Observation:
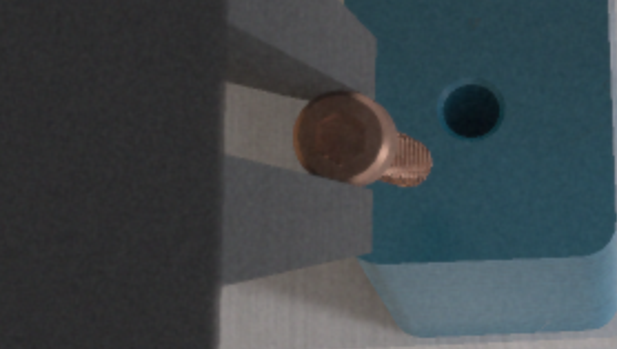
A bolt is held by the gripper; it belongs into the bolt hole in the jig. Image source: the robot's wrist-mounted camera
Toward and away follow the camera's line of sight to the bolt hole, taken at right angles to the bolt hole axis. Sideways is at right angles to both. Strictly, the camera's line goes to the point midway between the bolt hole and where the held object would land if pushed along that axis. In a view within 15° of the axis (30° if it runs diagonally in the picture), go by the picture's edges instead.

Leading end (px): (407, 162)
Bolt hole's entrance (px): (471, 109)
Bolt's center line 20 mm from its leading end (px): (374, 150)
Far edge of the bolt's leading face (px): (399, 140)
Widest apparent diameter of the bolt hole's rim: 57 px
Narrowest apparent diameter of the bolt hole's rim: 53 px
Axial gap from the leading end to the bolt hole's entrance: 13.5 mm
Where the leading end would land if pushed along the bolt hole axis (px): (421, 197)
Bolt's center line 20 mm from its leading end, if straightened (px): (382, 101)
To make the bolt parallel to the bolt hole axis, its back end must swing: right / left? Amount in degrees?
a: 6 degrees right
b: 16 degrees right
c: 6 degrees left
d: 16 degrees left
a
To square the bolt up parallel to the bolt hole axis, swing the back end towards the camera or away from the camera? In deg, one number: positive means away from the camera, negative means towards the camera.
12
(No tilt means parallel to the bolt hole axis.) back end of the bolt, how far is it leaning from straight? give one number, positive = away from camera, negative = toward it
-12°
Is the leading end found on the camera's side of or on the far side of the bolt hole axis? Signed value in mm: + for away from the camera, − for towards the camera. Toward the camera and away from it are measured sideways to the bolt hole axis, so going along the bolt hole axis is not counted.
-7.8
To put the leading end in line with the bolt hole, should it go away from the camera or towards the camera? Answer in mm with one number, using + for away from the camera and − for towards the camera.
7.8
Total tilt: 13 degrees
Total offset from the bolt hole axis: 11.1 mm
